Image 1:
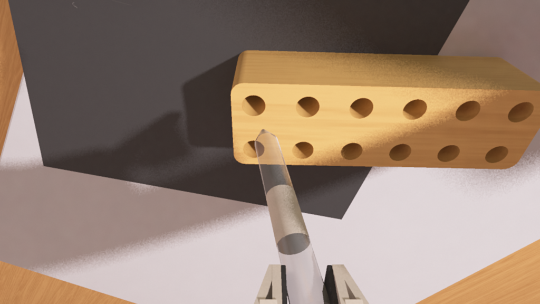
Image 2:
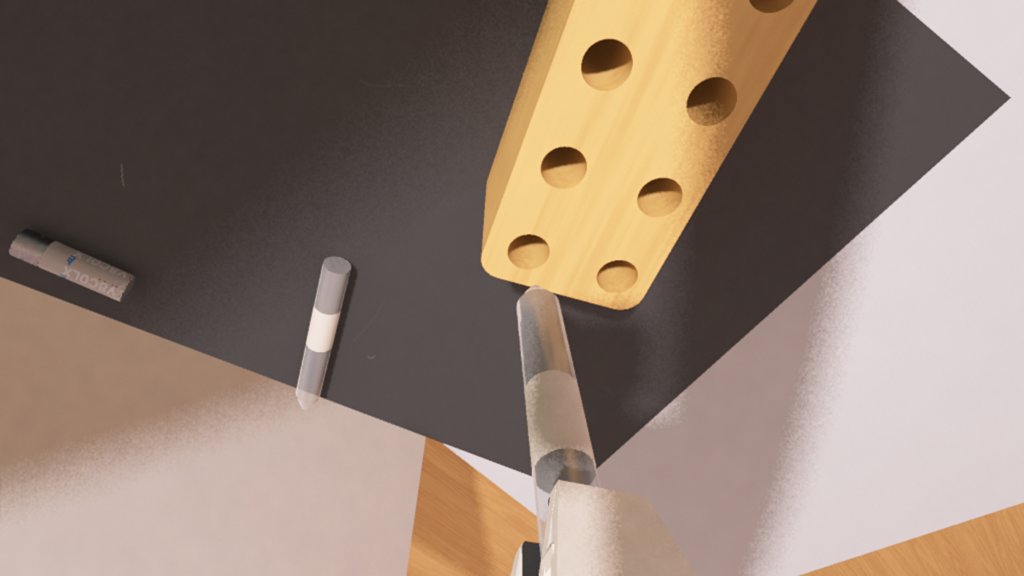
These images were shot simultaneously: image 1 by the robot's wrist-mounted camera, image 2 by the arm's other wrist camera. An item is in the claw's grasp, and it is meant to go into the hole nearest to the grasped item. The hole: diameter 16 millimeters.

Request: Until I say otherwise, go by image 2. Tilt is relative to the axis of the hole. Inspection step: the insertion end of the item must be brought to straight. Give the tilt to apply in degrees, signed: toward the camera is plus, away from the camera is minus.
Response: 9°
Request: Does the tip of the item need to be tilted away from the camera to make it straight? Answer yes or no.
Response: no
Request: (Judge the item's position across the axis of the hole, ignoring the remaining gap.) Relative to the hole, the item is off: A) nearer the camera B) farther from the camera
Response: A
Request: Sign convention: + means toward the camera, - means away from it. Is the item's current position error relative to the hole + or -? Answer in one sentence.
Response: The error is +.
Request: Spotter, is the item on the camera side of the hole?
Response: Yes
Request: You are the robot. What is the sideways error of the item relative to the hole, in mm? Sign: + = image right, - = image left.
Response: +1.7 mm
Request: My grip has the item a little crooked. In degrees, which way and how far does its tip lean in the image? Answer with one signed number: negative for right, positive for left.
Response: 3°
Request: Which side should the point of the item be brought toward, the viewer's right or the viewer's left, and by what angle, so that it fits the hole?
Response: The viewer's right, 3°
